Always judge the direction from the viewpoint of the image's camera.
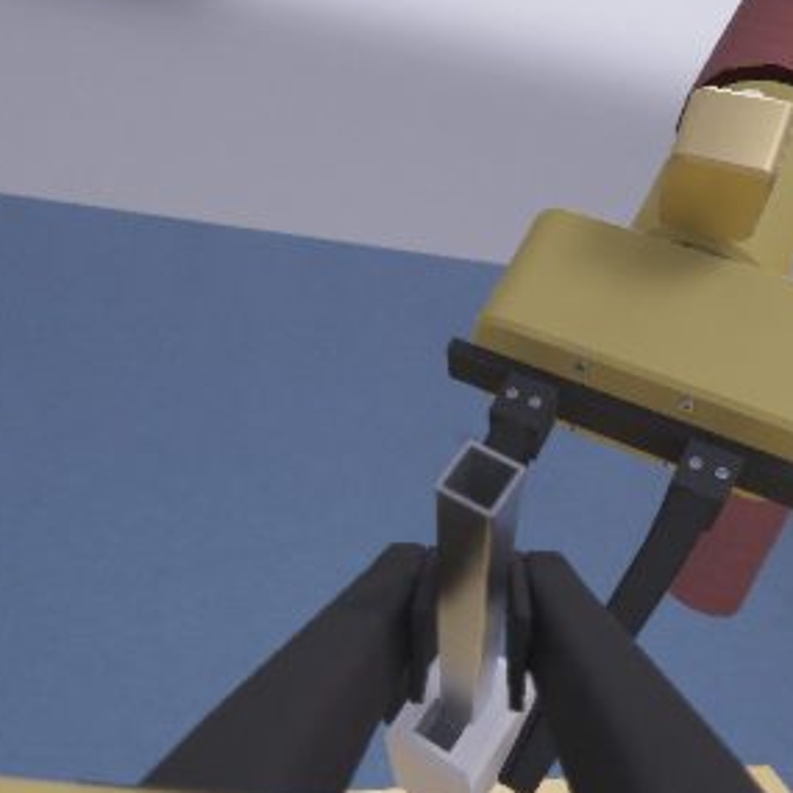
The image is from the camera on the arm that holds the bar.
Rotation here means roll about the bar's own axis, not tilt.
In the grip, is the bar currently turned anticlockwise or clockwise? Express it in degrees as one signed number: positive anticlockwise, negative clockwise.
-28

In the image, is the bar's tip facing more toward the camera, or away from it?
Away
